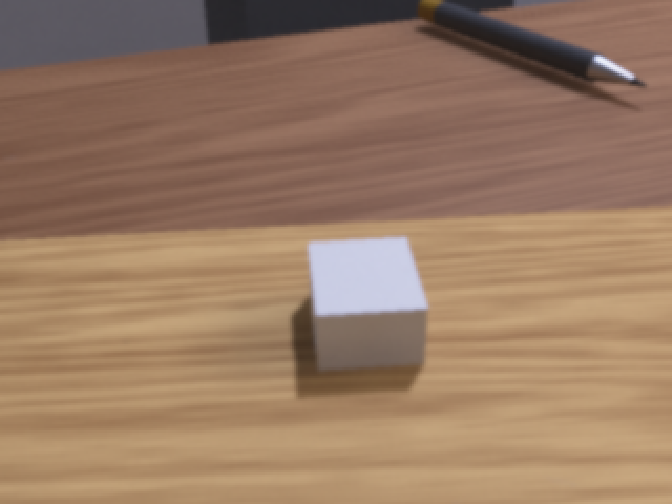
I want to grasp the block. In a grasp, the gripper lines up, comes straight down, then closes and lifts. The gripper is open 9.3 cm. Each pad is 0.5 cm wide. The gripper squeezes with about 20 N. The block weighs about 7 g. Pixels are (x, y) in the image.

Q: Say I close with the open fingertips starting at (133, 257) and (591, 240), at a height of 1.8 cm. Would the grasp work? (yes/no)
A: no
